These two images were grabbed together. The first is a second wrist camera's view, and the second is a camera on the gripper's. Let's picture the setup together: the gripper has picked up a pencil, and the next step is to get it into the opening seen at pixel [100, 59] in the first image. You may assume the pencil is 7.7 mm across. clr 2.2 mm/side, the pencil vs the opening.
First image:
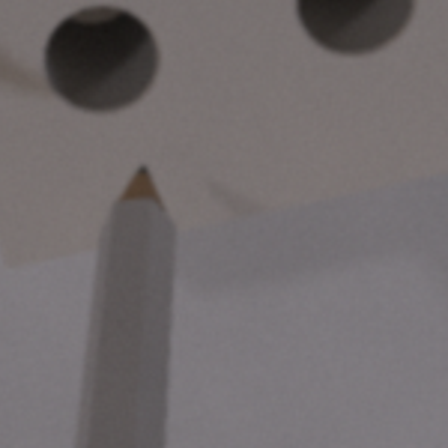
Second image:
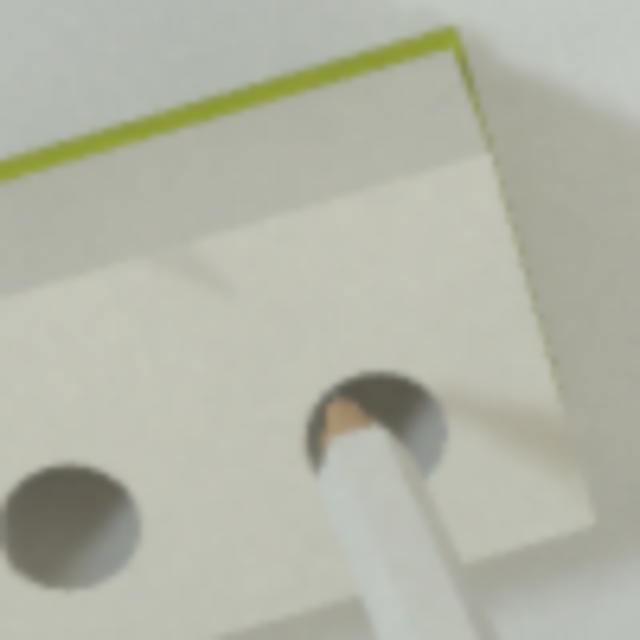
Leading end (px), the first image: (143, 168)
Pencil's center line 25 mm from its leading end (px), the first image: (133, 281)
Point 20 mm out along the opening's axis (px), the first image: (109, 137)
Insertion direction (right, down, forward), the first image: [0.05, -0.42, 0.91]
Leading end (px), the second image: (332, 393)
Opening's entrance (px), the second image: (376, 438)
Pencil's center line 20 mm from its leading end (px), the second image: (379, 502)
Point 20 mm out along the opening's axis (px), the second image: (400, 549)
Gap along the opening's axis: 9 mm
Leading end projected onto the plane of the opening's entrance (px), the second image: (323, 349)
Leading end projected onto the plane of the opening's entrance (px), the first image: (138, 133)

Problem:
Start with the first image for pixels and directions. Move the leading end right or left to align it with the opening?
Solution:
Left

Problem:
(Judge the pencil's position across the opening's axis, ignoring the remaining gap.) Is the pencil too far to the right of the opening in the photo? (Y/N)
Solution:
Y

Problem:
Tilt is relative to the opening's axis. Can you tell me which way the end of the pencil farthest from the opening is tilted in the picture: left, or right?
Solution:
Left

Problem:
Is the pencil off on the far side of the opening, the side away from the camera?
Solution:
Yes

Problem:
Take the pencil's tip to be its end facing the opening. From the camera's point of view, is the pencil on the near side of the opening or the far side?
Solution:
The far side.

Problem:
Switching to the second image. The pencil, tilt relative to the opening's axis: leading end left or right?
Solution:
Left
